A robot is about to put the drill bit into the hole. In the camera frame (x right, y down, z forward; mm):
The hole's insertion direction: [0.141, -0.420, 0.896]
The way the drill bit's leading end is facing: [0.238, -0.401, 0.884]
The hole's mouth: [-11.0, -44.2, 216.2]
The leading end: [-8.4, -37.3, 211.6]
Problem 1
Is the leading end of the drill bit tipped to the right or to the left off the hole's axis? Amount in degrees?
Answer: Right, 6°
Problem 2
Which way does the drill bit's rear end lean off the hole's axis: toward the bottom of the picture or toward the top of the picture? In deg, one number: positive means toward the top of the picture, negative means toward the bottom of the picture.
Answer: 1
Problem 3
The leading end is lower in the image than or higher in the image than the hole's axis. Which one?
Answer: Lower
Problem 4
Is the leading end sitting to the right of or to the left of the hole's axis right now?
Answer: Right
